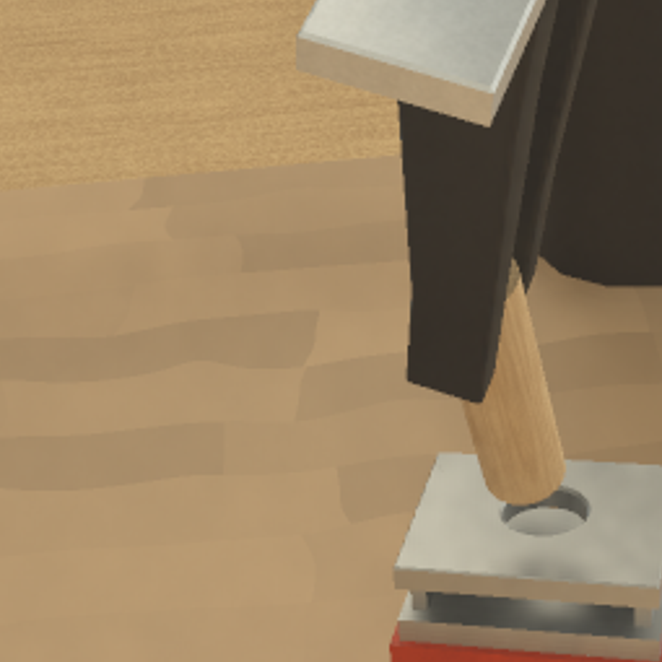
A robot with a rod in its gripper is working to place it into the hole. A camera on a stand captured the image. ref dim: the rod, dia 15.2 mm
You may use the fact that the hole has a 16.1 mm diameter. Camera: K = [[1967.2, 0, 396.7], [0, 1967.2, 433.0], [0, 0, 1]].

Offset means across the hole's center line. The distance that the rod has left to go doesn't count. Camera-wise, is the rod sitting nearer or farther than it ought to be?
nearer

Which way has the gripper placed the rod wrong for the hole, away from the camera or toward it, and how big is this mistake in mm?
Toward the camera, 7.7 mm.

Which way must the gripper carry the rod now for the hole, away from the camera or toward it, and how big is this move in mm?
Away from the camera, 7.7 mm.

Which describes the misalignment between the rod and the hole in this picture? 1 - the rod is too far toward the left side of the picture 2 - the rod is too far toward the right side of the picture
1

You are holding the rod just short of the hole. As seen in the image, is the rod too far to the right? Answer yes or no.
No

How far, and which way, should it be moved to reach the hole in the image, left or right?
3.3 mm right

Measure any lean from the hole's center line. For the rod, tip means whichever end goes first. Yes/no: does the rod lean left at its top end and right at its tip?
yes

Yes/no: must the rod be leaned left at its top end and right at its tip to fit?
no

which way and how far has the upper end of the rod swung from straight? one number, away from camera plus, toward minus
-19°
